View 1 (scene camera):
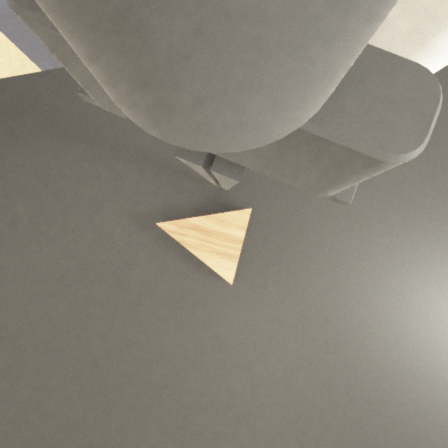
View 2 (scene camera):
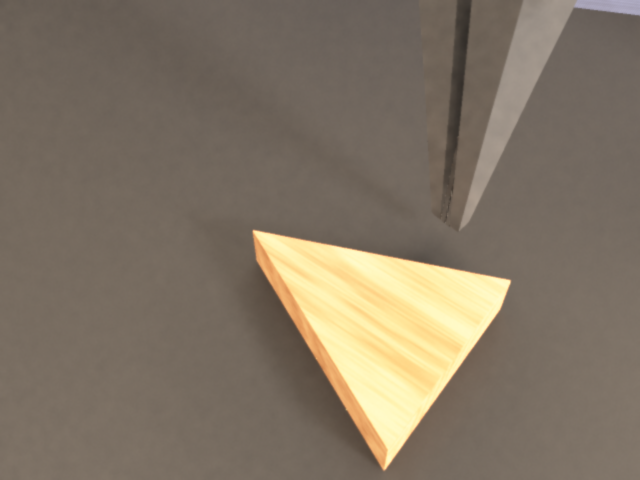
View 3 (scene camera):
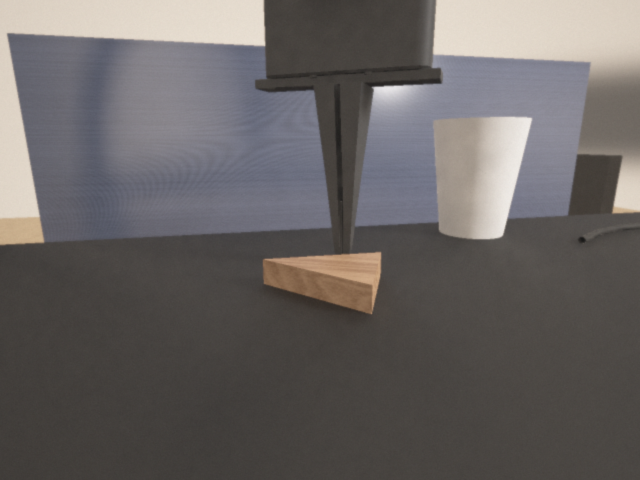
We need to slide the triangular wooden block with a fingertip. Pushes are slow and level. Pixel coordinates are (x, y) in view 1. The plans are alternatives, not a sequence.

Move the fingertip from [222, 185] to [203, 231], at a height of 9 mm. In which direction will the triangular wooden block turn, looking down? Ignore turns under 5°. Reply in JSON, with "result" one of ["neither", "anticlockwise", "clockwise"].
{"result": "anticlockwise"}

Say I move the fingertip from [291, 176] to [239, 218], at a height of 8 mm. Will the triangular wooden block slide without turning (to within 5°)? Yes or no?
Yes

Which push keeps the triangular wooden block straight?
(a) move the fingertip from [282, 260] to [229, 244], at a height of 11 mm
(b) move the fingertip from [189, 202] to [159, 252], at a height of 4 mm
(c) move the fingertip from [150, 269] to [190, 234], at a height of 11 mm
(a)
